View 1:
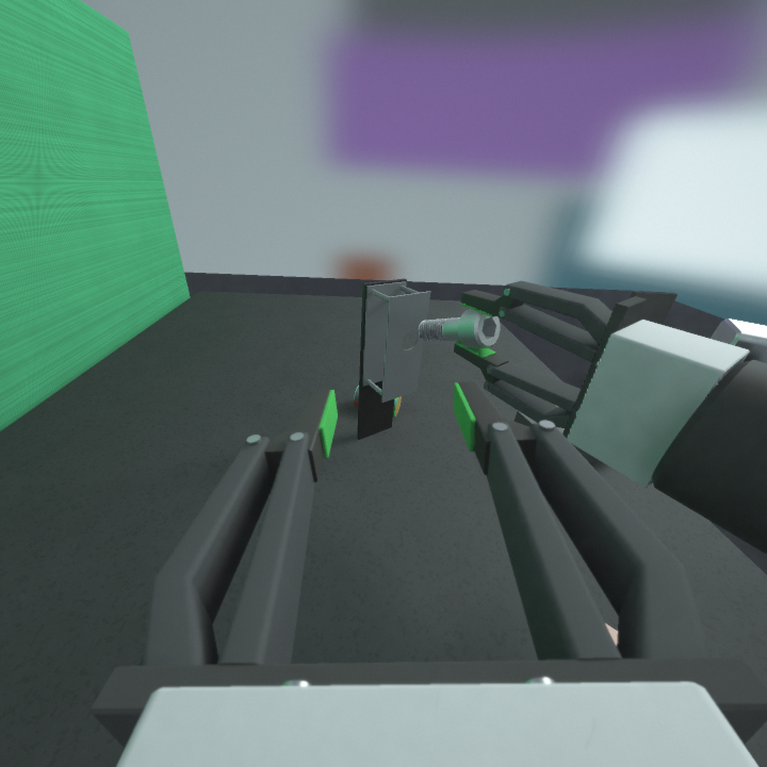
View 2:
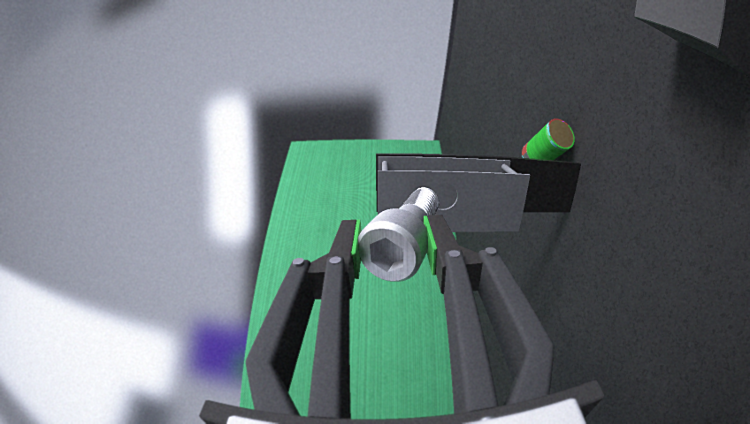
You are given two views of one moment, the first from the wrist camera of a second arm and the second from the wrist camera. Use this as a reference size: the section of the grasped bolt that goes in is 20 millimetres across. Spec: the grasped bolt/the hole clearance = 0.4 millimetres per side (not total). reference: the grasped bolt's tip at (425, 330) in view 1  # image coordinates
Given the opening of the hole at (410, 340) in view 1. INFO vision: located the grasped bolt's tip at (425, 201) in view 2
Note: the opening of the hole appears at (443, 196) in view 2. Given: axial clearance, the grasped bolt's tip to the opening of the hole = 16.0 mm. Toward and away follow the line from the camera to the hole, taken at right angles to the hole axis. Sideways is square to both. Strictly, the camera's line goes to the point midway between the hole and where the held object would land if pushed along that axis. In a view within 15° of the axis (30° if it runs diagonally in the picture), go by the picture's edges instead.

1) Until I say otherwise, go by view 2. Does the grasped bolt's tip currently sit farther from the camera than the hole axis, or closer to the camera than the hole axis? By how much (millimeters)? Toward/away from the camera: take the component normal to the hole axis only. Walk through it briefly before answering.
View 2: tip at (425, 201), hole at (443, 196)
View 1: tip at (425, 330), hole at (410, 340)
Let g be the gap along the axis, d the offset away from view 2's camera, and s the offset to the right in view 2
s ≈ -13.1 mm
In view 2 it looks -2.9 mm out along the axis: 0.43 g + 0.9 d + 0.07 s = -2.9
In view 1 it looks 7.4 mm out along the axis: 0.73 g - 0.36 d + 0.59 s = 7.4
Solving: g = 15.9 mm, d = -9.8 mm
=> 9.8 mm closer

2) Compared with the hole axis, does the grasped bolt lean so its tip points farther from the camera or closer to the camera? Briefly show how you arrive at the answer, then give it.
Tip at (425, 201)
50 mm back along its center line: (401, 234)
If it were straight, that would be at (438, 240)
The difference has a component of 16.2 px closer to the camera
At about 1.71 px/mm, that's 16.2 / 1.71 = 9.5 mm
Its tail end leans asin(9.5 / 50) = 11° that way, so its tip points farther from the camera
=> Farther

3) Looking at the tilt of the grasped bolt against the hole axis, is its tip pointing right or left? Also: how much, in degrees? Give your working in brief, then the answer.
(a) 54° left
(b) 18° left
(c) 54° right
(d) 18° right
Tip at (425, 201)
50 mm back along its center line: (401, 234)
If it were straight, that would be at (438, 240)
The difference has a component of 31.3 px left
At about 1.98 px/mm, that's 31.3 / 1.98 = 15.8 mm
Its tail end leans asin(15.8 / 50) = 18° that way, so its tip points right
=> d
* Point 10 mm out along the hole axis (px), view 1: (416, 344)
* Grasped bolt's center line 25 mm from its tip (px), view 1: (444, 329)
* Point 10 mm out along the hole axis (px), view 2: (446, 202)
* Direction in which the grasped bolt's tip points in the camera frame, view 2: [0.39, -0.37, 0.85]
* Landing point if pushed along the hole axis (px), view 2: (421, 192)
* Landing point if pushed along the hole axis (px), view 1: (414, 324)

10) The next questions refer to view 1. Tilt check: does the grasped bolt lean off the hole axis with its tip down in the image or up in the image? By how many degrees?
19° down

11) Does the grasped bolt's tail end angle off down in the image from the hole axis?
No
